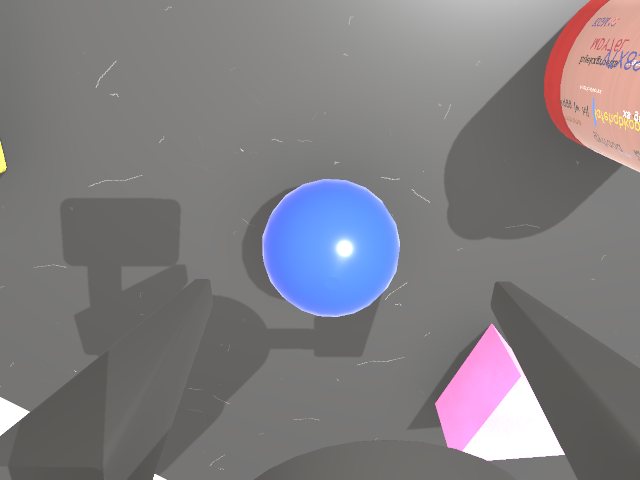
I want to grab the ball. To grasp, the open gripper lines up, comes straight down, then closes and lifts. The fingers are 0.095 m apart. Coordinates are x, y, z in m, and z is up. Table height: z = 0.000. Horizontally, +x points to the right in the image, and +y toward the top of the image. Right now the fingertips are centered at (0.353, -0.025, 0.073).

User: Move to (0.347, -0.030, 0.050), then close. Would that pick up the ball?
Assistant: No

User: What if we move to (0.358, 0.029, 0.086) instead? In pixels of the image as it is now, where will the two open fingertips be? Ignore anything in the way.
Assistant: (194, 140) and (560, 143)

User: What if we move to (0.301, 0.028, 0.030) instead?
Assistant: (82, 106) and (335, 107)
